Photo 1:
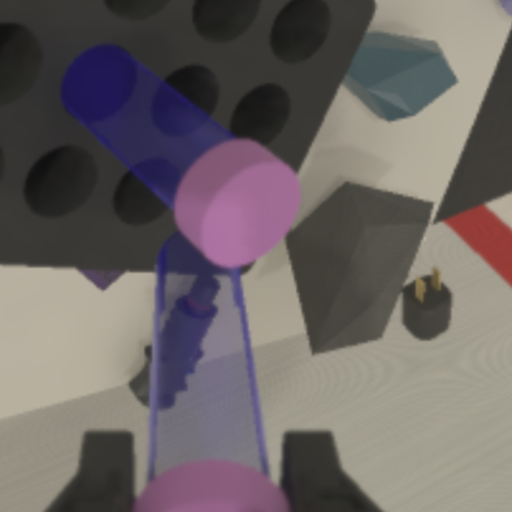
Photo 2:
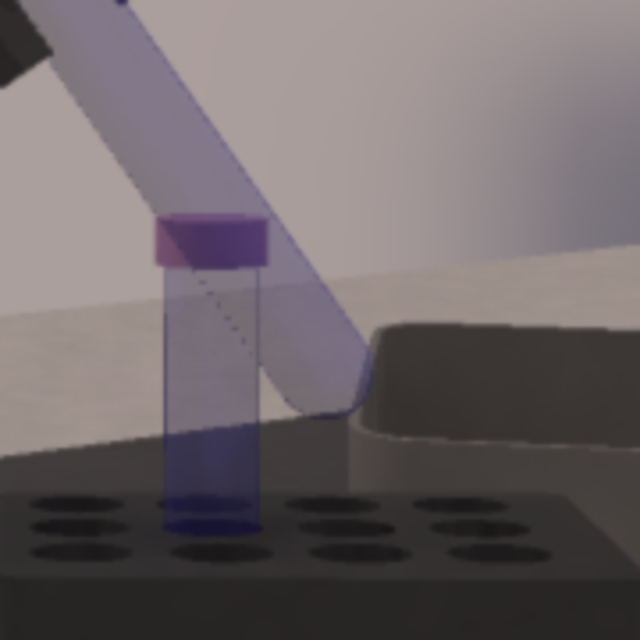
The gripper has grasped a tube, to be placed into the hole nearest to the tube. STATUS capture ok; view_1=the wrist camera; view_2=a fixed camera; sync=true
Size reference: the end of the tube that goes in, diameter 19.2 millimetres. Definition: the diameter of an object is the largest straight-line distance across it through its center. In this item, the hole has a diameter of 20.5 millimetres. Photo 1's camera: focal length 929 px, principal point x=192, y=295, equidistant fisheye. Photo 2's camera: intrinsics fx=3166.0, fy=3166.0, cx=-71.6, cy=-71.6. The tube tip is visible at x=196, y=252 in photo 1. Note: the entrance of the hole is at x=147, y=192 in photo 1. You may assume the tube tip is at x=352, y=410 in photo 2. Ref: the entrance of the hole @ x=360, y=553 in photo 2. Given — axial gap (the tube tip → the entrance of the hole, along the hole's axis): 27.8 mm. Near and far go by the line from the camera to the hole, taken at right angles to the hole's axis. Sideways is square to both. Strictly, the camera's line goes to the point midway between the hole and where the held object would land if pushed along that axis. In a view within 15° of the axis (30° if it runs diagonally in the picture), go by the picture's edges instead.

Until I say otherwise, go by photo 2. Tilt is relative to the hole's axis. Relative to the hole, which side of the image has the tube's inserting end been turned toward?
Right
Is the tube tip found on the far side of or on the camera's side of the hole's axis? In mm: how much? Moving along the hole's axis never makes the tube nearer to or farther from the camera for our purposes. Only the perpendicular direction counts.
1.6 mm to the camera's side
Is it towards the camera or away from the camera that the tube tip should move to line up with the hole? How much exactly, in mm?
1.6 mm away
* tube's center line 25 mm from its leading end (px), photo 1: x=199, y=295
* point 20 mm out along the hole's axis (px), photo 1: x=187, y=231
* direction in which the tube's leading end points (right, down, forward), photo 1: [-0.02, -0.42, 0.91]
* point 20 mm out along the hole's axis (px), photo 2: x=360, y=449
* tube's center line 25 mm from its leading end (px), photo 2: x=277, y=303
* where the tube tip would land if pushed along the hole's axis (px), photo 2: x=352, y=554
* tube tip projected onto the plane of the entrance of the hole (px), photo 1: x=140, y=196
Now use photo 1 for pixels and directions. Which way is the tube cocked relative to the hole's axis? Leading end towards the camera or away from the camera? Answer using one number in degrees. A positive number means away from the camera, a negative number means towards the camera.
32.1
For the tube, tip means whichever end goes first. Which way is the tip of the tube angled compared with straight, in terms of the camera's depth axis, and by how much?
Away from the camera, 32.1°
